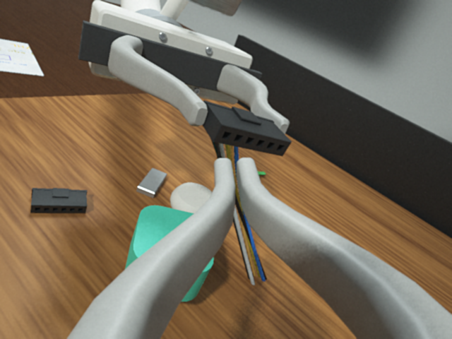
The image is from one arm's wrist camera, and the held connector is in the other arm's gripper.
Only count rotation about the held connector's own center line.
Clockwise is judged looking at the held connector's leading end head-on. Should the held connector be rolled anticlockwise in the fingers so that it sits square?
Yes
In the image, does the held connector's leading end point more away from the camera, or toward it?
Toward
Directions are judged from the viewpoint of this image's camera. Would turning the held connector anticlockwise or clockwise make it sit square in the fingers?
Anticlockwise
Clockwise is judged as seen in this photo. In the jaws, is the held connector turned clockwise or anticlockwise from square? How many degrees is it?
Clockwise, 4.3°
